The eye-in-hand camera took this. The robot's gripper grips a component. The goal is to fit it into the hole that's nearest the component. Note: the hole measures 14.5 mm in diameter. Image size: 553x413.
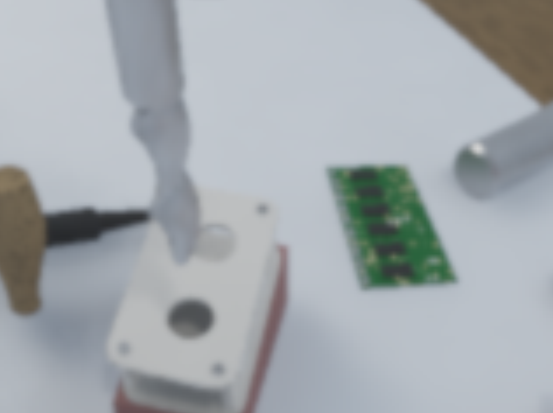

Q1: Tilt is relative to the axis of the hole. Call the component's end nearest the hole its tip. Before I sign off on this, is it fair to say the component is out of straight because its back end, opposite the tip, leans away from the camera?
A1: No
